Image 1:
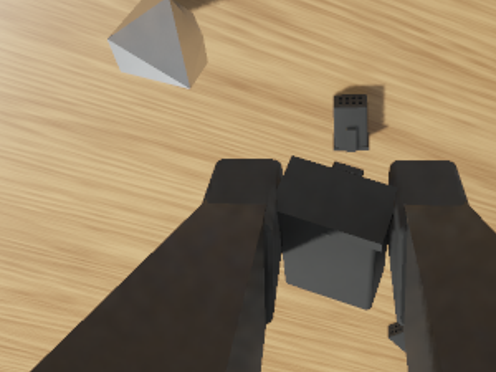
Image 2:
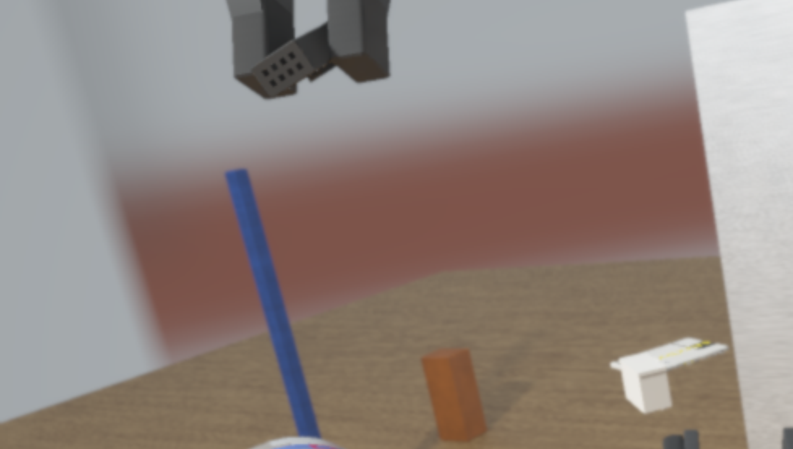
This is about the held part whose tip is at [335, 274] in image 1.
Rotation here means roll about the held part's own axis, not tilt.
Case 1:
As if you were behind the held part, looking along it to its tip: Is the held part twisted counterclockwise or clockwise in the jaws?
clockwise
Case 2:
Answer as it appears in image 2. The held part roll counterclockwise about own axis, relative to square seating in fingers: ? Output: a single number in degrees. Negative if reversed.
19
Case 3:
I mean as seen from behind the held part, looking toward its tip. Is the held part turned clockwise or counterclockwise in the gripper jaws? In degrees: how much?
clockwise, 19 degrees
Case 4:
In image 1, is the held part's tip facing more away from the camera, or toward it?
away
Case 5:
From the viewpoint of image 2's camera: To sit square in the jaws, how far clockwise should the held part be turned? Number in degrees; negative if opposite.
19
